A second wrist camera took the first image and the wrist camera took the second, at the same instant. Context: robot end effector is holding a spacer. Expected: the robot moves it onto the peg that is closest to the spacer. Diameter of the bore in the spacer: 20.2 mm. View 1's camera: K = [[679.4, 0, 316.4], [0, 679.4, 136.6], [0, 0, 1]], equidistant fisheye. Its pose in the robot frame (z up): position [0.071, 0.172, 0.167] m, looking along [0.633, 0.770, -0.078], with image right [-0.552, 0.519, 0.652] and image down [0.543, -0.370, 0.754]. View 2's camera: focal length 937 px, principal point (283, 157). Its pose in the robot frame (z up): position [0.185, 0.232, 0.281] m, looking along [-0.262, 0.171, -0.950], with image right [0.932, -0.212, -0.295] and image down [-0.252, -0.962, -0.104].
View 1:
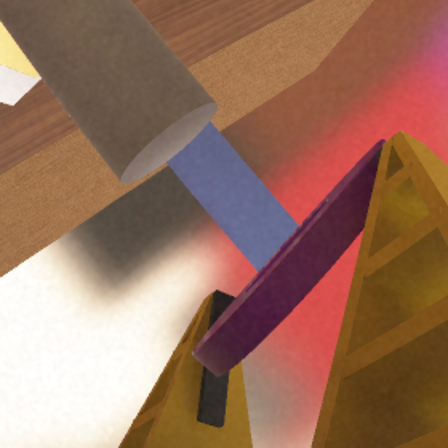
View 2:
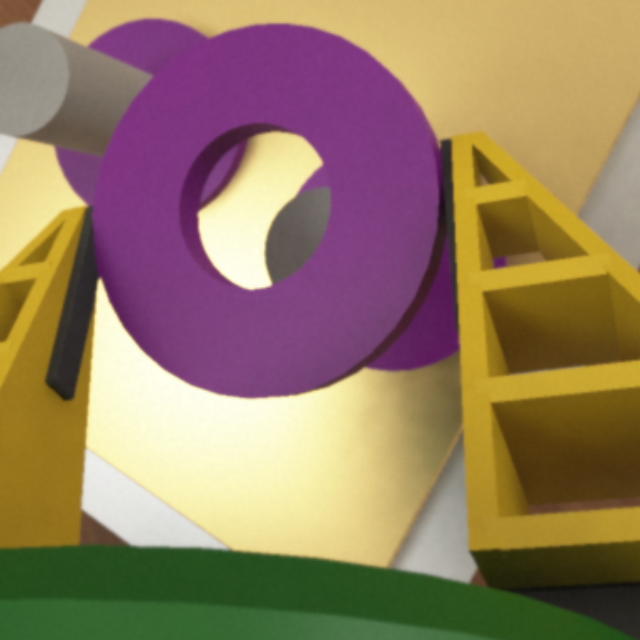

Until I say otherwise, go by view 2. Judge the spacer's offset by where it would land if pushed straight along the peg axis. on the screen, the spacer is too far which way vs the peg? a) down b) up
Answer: b

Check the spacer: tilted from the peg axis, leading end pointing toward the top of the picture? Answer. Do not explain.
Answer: no

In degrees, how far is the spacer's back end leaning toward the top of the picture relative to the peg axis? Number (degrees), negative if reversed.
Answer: 5

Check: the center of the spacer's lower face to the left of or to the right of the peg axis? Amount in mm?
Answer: 1 mm left

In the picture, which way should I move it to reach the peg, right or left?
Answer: right

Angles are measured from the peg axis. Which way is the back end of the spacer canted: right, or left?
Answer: It's canted left.

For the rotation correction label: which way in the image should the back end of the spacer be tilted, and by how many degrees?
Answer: Right, 6°
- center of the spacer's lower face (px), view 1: (286, 245)
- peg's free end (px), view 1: (169, 144)
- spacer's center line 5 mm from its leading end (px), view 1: (310, 266)
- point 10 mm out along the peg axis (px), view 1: (210, 192)
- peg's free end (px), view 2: (325, 252)
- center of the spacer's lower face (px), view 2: (269, 210)
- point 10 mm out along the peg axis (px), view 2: (307, 252)
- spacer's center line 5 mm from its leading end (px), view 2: (253, 204)
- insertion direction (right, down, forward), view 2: [0.29, 0.10, 0.95]
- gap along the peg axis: 24 mm
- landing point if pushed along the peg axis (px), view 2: (319, 218)
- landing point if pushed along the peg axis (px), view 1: (191, 132)

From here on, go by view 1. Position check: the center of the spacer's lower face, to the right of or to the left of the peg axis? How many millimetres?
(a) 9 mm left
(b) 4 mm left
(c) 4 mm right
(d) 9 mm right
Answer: c

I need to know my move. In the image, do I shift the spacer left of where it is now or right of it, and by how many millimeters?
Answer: Left of it, 4 mm

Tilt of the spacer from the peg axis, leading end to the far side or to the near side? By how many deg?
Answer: 1° to the near side

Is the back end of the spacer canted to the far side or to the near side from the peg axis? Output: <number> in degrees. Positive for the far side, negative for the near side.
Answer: 1
